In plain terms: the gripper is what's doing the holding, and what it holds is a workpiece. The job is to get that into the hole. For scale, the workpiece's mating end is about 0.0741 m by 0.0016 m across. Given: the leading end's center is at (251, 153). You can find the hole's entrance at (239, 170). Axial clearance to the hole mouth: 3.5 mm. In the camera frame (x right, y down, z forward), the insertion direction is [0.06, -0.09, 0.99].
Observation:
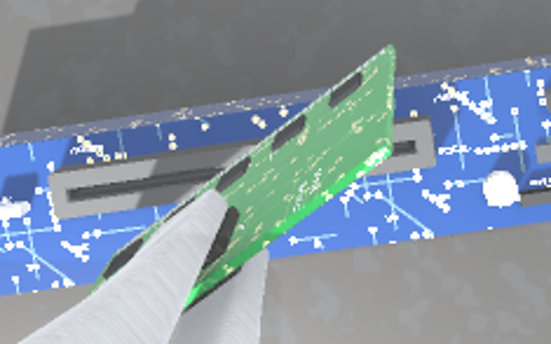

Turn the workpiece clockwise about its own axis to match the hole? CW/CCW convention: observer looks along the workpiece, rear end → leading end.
yes
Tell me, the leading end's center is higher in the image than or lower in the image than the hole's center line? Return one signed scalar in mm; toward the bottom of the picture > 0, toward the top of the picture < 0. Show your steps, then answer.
Leading end at (251, 153), hole at (239, 170)
Gap along the axis ≈ 3.5 mm
Pushed straight in, it lands at (254, 149)
Its miss has a component of 21.1 px toward the top of the picture
Scale that way ≈ 4.66 px/mm
Offset = 21.1 / 4.66 = 4.5 mm
Answer: -4.5
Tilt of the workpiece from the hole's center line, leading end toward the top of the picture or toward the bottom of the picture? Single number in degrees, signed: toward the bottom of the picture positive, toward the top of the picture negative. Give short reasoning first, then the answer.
Leading end at (251, 153)
50 mm back along its center line: (208, 251)
If it were straight, that would be at (196, 221)
The difference has a component of 30.2 px toward the bottom of the picture
At about 6.08 px/mm, that's 30.2 / 6.08 = 5.0 mm
Its rear end leans asin(5.0 / 50) = 6° that way, so its leading end points toward the top of the picture
Answer: -6
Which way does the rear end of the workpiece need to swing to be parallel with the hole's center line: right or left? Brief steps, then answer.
Leading end at (251, 153)
50 mm back along its center line: (208, 251)
If it were straight, that would be at (196, 221)
The difference has a component of 11.5 px right
At about 6.17 px/mm, that's 11.5 / 6.17 = 1.9 mm
Its rear end leans asin(1.9 / 50) = 2° that way, so its leading end points left
Answer: left
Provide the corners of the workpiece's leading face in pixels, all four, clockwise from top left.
(119, 248), (384, 48), (389, 54), (124, 254)
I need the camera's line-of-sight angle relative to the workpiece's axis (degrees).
20 deg
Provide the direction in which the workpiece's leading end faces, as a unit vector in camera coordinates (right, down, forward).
[0.02, -0.19, 0.98]
